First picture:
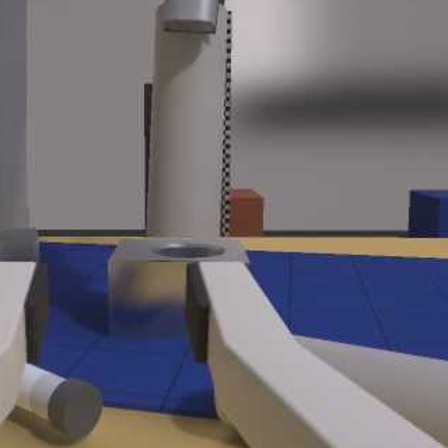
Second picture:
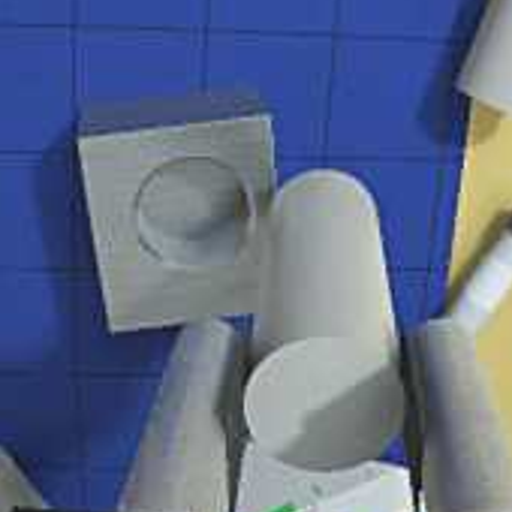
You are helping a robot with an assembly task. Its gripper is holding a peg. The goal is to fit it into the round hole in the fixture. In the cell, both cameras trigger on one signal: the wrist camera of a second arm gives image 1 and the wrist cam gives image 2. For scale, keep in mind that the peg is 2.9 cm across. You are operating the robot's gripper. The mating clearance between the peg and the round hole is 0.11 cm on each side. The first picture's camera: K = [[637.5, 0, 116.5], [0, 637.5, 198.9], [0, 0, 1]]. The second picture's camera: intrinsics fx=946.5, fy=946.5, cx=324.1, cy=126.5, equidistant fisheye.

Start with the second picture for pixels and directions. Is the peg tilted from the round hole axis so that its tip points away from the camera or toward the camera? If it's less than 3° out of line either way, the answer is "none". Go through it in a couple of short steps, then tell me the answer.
If it were straight, the peg would be seen about 25° from end-on
It's seen about 21° from end-on
Its rear end leans 25 - 21 = 4° toward the camera, so its tip points away from the camera
So: Away
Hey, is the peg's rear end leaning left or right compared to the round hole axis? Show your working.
Tip at (322, 221)
50 mm back along its center line: (323, 304)
If it were straight, that would be at (366, 306)
The difference has a component of 40.1 px left
At about 4.57 px/mm, that's 40.1 / 4.57 = 8.8 mm
Its rear end leans asin(8.8 / 50) = 10° that way, so its tip points right
So: Left
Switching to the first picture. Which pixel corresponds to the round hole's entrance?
(187, 250)
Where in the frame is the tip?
(182, 237)
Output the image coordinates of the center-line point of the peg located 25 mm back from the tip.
(185, 174)
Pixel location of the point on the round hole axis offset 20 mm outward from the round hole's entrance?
(187, 206)
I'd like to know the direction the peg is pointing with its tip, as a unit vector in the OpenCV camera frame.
[-0.05, 1.00, -0.07]
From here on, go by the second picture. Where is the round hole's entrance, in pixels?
(193, 215)
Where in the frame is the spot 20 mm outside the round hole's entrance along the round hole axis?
(199, 244)
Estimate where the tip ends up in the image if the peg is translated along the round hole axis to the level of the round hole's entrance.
(314, 205)
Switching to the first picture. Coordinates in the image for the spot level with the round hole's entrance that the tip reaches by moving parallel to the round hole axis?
(182, 266)
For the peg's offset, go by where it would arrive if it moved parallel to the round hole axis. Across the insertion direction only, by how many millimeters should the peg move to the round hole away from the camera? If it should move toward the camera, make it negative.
+33.5 mm
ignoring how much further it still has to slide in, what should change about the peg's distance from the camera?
make it farther
